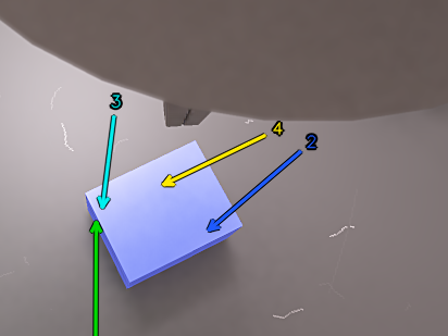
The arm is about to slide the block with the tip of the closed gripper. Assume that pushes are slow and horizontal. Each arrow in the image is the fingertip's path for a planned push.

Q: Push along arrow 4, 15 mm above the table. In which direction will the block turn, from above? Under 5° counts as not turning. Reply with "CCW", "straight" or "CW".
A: CCW
